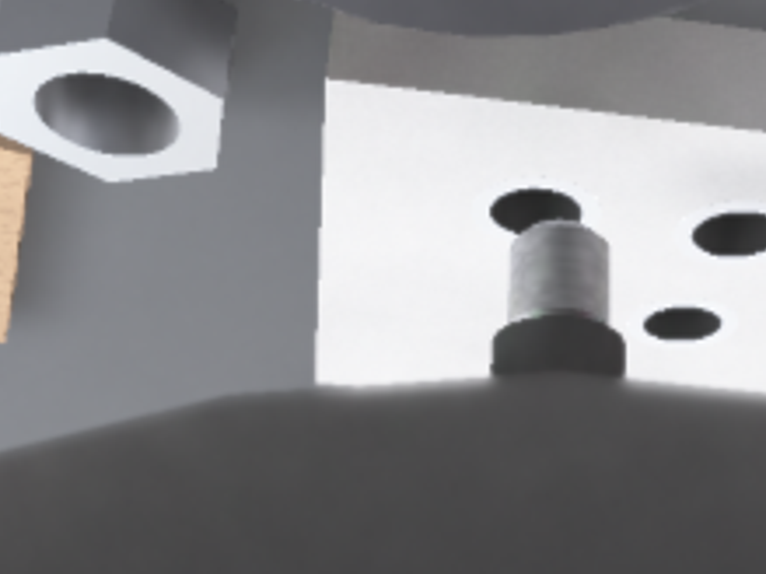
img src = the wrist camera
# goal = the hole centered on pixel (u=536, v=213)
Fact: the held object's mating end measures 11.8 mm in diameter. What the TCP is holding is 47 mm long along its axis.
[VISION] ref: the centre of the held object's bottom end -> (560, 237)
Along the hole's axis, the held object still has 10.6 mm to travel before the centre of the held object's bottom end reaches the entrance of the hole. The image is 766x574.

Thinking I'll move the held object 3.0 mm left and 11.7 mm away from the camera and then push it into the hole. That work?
Yes. It's already straight, so go ahead.
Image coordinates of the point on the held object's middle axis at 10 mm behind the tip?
(559, 313)
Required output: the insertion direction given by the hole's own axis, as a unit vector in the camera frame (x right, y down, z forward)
[0.02, -0.89, 0.45]
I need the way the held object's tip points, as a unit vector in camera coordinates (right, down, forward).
[0.02, -0.89, 0.45]
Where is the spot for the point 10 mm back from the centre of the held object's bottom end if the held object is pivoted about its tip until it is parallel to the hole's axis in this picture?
(559, 313)
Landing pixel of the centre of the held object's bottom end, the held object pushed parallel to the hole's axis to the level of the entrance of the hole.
(561, 162)
